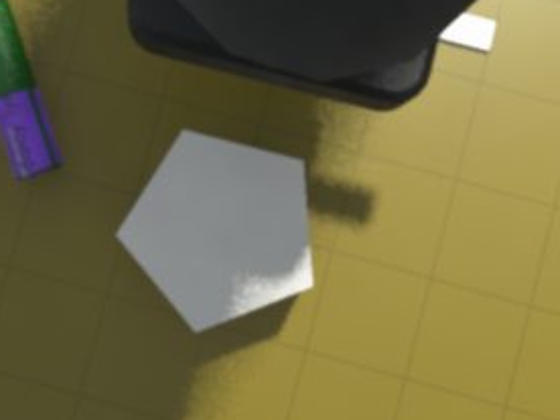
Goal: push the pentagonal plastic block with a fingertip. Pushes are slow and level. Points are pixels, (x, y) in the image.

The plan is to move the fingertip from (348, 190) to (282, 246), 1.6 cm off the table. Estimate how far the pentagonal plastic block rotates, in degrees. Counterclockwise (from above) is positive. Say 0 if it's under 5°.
-19
